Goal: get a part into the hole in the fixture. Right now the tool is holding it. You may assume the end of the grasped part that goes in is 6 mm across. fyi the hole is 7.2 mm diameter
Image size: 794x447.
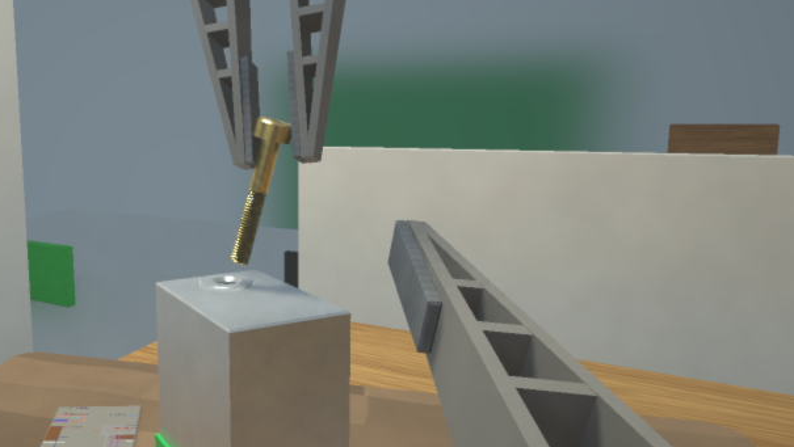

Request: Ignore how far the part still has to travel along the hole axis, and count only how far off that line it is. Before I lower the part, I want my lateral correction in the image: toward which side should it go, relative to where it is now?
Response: The left.
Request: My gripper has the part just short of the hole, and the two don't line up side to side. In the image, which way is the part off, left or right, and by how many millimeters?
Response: Right, 4.2 mm
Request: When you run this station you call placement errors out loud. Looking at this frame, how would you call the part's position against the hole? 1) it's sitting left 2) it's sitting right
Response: 2
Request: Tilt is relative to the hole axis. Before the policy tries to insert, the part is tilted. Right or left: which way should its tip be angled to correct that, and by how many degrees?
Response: Right, 14.7 degrees
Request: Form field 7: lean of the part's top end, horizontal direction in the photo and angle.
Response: Right, 14.7°
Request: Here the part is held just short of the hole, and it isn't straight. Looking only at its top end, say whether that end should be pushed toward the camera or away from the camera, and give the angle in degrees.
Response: Away from the camera, 5.0°
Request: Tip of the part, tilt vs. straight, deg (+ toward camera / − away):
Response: -5.0°
